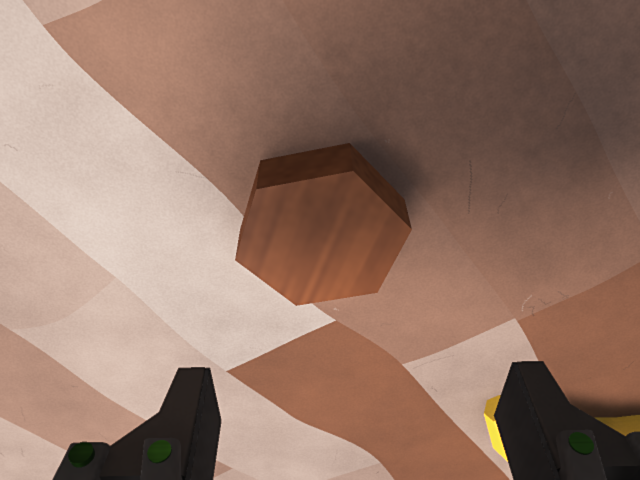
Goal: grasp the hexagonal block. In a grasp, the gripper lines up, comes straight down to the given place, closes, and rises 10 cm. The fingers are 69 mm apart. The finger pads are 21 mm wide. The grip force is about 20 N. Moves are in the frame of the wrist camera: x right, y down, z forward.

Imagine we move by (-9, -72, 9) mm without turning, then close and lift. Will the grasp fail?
Yes
